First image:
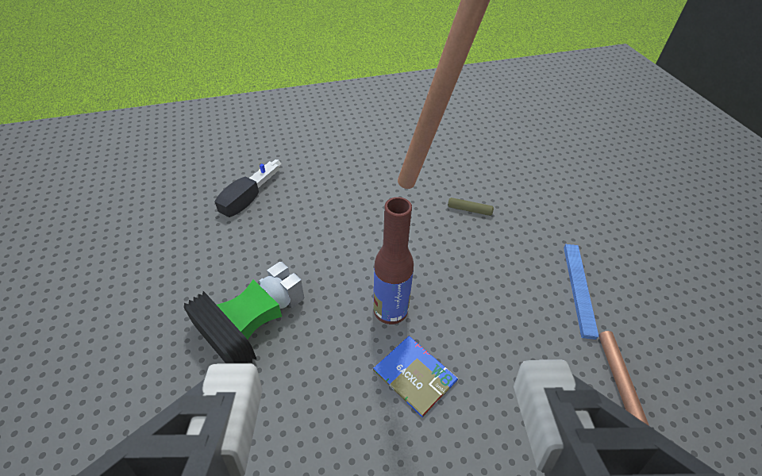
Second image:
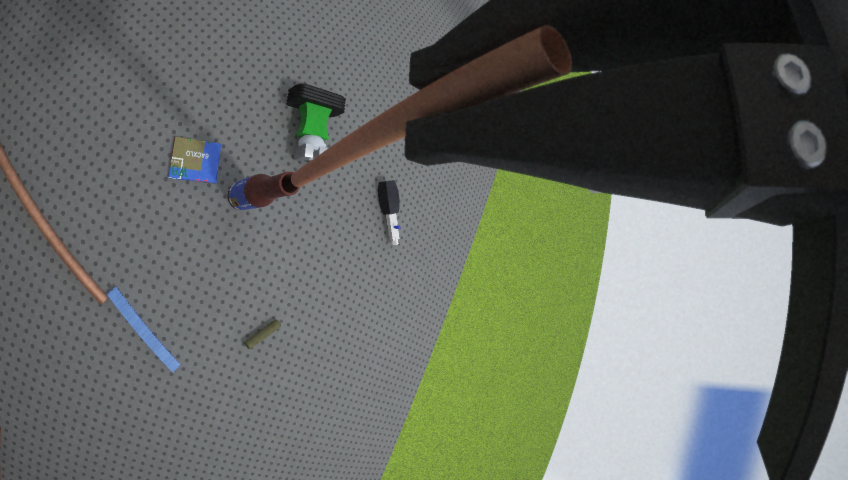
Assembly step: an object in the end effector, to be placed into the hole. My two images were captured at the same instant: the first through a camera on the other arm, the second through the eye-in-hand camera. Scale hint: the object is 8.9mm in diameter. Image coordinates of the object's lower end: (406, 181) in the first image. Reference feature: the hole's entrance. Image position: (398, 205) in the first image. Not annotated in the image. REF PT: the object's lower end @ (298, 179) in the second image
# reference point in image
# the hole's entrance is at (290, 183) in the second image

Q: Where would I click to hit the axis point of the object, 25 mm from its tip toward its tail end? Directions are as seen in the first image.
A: (419, 146)
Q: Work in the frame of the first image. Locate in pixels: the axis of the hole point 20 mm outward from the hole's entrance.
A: (400, 176)
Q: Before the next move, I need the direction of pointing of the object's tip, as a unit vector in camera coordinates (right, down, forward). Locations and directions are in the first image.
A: [-0.19, 0.52, 0.83]
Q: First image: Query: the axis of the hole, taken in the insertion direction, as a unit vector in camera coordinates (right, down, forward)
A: [-0.02, 0.67, 0.74]
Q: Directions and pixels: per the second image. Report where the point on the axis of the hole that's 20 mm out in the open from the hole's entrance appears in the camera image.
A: (305, 179)
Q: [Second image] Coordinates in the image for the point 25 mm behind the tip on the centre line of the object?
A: (310, 171)
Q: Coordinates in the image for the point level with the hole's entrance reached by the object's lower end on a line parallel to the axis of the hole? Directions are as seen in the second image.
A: (284, 182)
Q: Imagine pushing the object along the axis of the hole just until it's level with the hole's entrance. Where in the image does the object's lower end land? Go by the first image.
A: (403, 209)
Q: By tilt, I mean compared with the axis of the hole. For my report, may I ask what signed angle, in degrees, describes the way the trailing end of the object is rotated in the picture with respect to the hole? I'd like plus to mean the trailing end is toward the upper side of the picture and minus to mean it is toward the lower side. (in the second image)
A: +5°
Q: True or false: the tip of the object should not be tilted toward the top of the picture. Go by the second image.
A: False
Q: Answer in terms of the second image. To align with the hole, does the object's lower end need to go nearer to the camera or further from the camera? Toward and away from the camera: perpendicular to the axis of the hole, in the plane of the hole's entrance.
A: further
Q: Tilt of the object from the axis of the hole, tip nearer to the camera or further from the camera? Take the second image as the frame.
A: further
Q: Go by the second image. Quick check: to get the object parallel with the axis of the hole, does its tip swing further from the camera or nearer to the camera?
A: nearer
